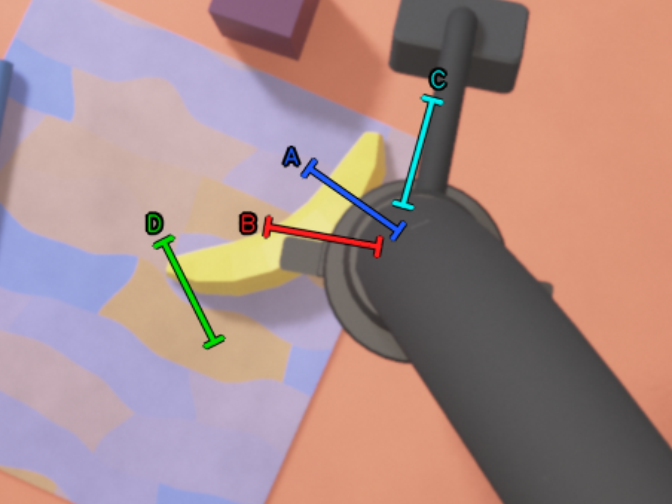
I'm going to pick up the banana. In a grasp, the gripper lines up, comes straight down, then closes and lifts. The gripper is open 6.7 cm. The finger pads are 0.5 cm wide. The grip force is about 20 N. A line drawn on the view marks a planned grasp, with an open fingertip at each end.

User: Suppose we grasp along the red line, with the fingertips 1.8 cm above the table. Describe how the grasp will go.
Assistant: It slips out of the fingers as they lift.
